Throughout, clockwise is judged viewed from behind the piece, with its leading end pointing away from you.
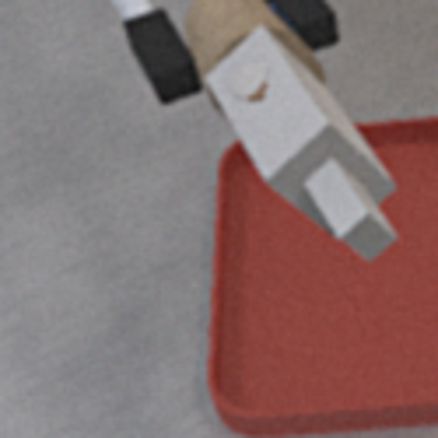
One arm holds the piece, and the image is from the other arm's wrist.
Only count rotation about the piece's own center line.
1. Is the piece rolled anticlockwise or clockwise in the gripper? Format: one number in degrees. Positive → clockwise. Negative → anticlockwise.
29
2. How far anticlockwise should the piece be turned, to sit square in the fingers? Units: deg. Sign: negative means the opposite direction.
29
